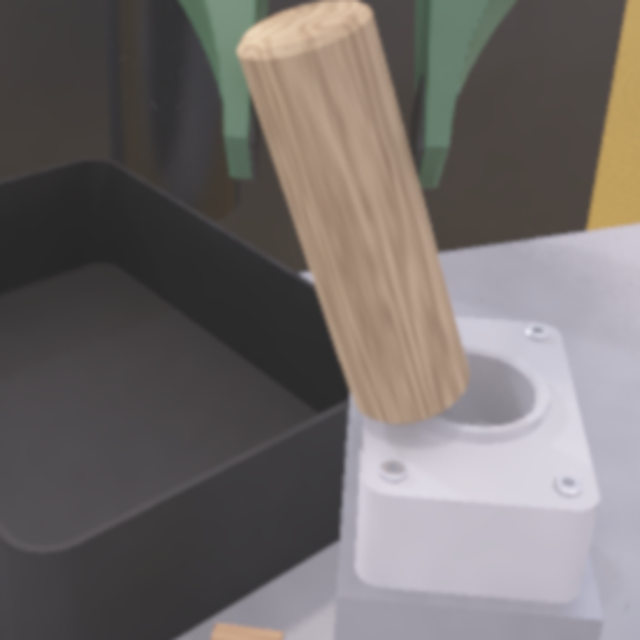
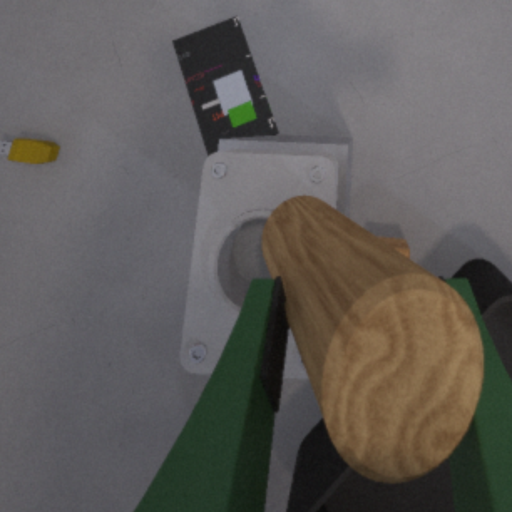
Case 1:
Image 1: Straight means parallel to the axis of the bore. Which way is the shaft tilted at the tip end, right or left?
Right
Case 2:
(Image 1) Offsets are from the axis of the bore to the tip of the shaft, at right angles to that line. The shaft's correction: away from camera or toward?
Away from the camera.
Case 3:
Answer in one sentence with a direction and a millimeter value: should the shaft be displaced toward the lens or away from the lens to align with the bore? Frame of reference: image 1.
It should be displaced 10.6 mm away from the lens.
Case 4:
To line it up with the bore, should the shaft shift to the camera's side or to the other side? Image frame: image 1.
the other side
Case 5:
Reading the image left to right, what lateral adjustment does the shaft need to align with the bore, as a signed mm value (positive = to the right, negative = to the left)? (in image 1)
+11.3 mm
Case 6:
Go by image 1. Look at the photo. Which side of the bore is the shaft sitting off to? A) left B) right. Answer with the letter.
A
